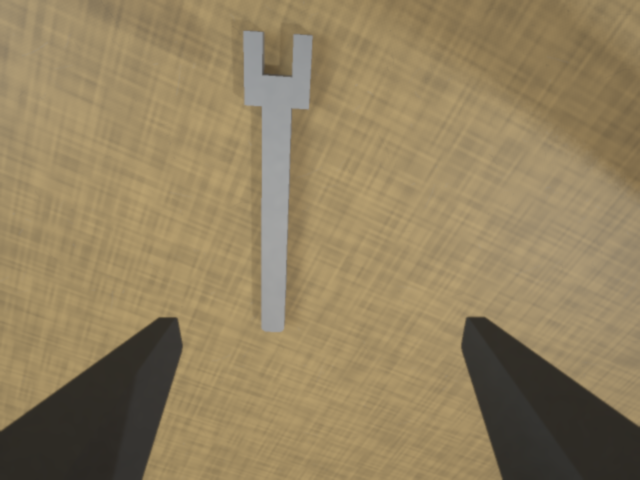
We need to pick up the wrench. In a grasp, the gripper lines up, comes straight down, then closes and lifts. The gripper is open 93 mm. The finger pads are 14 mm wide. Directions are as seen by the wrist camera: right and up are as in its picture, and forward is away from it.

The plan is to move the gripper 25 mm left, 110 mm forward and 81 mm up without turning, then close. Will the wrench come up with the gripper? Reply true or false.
true

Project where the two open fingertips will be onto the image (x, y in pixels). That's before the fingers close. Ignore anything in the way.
(197, 151) and (357, 151)
